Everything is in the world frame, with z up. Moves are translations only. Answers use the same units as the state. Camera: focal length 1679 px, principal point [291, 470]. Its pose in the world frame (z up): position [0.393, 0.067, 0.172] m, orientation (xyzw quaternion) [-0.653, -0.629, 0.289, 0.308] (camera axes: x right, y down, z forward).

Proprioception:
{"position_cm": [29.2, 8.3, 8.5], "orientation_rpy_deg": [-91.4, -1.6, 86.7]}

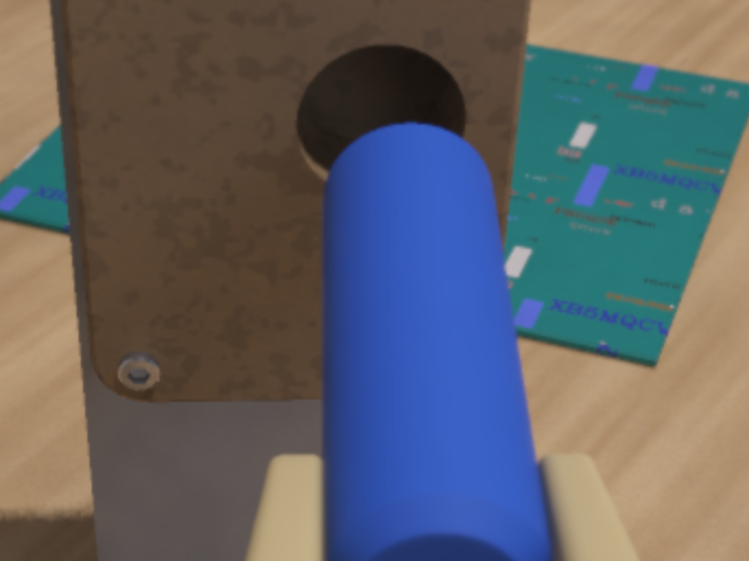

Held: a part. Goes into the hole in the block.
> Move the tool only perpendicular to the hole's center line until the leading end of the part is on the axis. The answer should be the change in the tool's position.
[0.0, -0.2, 0.4]

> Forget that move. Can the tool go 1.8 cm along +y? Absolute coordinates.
[29.2, 10.1, 8.5]
